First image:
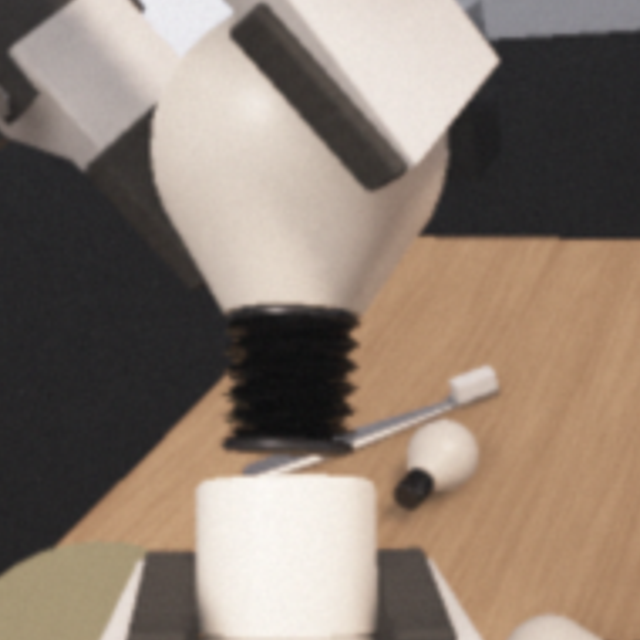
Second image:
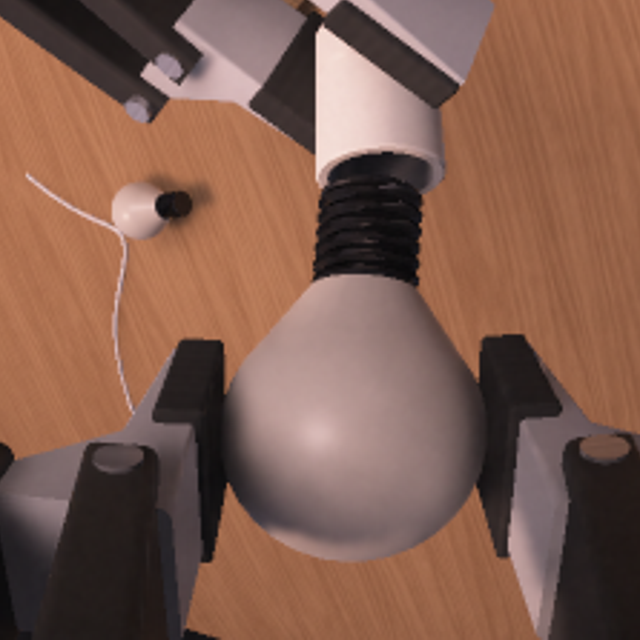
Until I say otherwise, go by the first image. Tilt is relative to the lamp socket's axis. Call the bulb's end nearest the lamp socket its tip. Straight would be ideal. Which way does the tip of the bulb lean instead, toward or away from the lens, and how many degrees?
Away from the lens, 4°

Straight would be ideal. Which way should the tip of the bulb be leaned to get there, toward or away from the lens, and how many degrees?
Toward the lens, 4°

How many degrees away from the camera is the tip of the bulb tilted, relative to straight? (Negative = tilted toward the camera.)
4°

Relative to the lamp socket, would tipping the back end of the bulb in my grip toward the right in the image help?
No

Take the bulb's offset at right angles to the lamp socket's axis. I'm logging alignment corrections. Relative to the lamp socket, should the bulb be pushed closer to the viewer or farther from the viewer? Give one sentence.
It should be pushed farther from the viewer.

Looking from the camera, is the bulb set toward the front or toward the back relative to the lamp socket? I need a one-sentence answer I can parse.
It is set toward the front.

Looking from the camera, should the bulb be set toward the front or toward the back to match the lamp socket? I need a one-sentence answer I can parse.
It should be set toward the back.
